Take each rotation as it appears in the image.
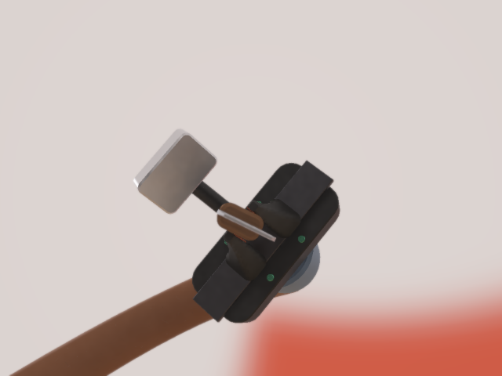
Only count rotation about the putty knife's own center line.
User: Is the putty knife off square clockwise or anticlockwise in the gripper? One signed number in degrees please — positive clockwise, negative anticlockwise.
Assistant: -13

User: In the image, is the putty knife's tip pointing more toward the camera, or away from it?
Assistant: toward
